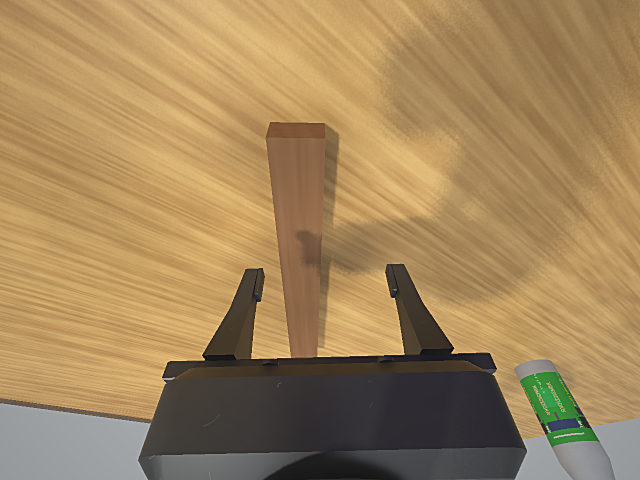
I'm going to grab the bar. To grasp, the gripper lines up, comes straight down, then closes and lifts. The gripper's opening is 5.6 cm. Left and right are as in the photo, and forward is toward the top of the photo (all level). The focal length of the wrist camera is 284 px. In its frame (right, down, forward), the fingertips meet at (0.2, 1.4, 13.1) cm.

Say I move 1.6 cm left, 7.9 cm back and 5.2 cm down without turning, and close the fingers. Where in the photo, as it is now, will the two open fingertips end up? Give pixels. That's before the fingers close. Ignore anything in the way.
(265, 284) and (336, 282)

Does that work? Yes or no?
Yes
